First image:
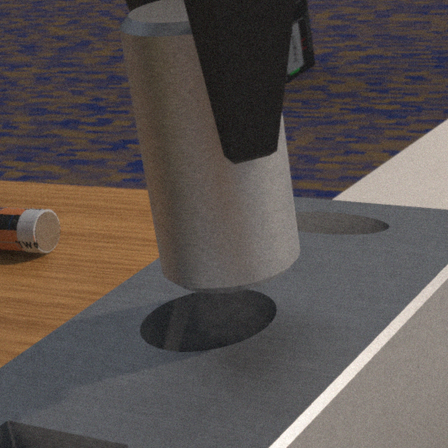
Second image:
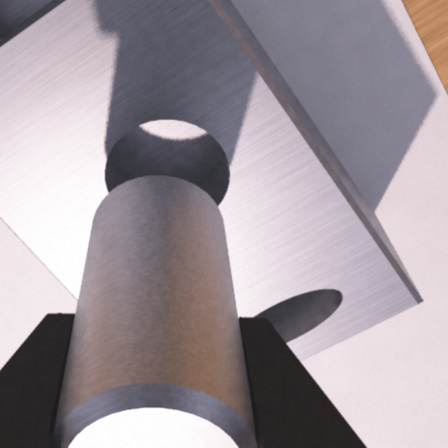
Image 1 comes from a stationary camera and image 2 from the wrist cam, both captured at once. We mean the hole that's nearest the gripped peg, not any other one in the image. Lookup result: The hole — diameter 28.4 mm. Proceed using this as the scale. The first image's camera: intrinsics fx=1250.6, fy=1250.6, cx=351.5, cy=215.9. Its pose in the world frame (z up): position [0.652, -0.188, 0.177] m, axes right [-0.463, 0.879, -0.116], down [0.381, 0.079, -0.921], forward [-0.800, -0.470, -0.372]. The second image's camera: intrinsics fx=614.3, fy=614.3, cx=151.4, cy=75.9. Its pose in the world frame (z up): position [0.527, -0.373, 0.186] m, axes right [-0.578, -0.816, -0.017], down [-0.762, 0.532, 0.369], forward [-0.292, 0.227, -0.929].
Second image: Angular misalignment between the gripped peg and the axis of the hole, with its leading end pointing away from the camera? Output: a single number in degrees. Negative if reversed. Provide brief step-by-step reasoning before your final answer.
Leading end at (158, 227)
30 mm back along its center line: (156, 335)
If it were straight, that would be at (156, 334)
The difference has a component of 1.7 px away from the camera
At about 4.6 px/mm, that's 1.7 / 4.6 = 0.4 mm
Its rear end leans asin(0.4 / 30) = 1° that way, so its leading end points towards the camera
Final answer: -1

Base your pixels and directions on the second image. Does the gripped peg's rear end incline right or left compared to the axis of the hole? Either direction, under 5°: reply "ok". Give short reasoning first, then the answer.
Leading end at (158, 227)
30 mm back along its center line: (156, 335)
If it were straight, that would be at (156, 334)
The difference has a component of 0.3 px left
At about 5.95 px/mm, that's 0.3 / 5.95 = 0.1 mm
Its rear end leans asin(0.1 / 30) = 0° that way
Final answer: ok

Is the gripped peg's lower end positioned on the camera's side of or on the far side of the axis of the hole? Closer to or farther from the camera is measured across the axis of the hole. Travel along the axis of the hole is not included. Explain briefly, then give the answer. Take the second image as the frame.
The second image: leading end at (158, 227), hole at (167, 176)
The first image: leading end at (232, 267), hole at (208, 318)
Let g be the gap along the axis, d the offset away from the second image's camera, and s the offset to the right in the second image
s ≈ -2.0 mm
In the second image it looks 10.7 mm out along the axis: 0.51 g + 0.86 d + 0.01 s = 10.7
In the first image it looks 9.3 mm out along the axis: 0.9 g + 0.12 d + 0.41 s = 9.3
Solving: g = 10.4 mm, d = 6.3 mm
Final answer: far side
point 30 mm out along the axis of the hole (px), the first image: (184, 182)
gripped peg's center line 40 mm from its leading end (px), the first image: (203, 77)
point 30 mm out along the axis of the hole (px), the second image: (168, 263)
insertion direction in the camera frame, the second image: [0.02, -0.37, 0.93]
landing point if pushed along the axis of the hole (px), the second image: (158, 200)
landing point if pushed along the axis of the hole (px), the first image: (240, 312)
